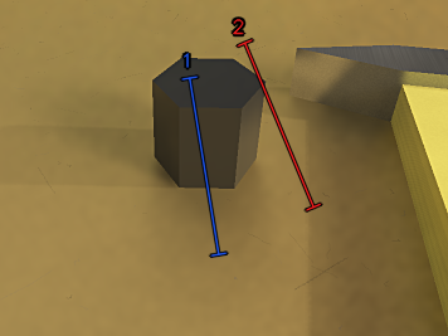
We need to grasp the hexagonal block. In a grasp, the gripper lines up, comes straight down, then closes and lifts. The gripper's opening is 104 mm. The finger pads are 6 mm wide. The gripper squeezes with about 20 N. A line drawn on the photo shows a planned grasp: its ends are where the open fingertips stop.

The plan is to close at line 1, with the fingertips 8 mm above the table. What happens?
It's held firmly, and lifts cleanly.
